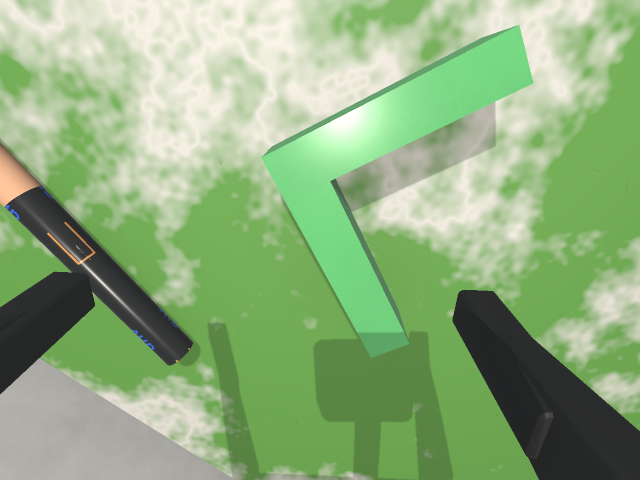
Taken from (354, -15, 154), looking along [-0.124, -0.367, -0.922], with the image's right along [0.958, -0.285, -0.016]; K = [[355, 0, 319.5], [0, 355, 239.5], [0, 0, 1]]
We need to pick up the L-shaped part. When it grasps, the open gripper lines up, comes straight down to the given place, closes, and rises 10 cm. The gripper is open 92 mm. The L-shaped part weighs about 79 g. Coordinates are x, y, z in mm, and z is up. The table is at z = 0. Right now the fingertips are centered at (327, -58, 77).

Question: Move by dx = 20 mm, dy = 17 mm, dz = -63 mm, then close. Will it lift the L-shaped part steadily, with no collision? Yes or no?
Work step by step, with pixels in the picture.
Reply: Open fingertips: (212, 158) and (445, 169)
Their height above the table: 14 mm
Way in: clear.
The fingers overlap it by 14 mm from their tips.
Width at the pads: 29 mm
Once gripped, the pads press on it about 25° from head-on.
Weight: about 79 g
Center of mass: (367, 192), 24 mm horizontally from the middle of where it's gripped
The pads can hold that.
Answer: Yes

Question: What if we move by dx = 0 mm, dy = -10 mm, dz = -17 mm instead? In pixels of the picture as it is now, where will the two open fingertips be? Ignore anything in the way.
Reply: (143, 289) and (441, 302)

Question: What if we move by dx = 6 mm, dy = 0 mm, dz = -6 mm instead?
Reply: (126, 272) and (468, 287)

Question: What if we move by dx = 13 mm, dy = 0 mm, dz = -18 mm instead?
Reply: (169, 248) and (480, 261)

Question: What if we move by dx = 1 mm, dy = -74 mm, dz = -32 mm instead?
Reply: (235, 398) and (456, 408)
